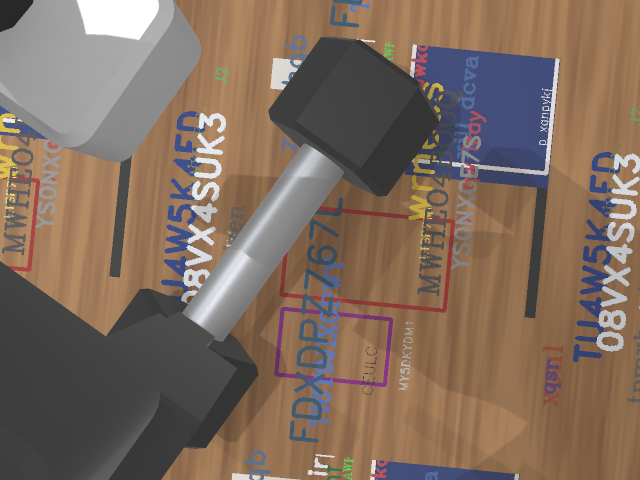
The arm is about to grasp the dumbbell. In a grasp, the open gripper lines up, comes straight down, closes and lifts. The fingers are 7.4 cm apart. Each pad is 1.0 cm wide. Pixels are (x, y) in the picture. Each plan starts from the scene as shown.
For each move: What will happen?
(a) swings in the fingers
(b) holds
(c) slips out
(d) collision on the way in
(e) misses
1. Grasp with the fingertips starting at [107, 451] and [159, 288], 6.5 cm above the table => e
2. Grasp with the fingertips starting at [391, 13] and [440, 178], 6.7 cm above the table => e
